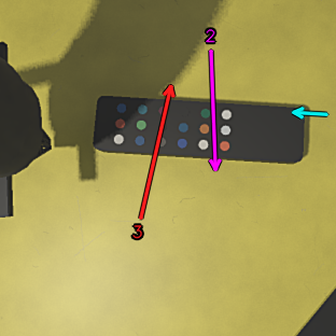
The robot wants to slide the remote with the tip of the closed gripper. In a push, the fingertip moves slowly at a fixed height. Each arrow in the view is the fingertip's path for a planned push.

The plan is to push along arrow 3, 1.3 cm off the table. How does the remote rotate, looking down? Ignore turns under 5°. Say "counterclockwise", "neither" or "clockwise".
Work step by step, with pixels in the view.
The push goes from (140, 217) to (170, 86).
In the view, it goes mostly up.
The center of mass is at (199, 130).
The push's line passes left of the center of mass.
Pushing up, left of the center of mass, turns it clockwise.
Answer: clockwise
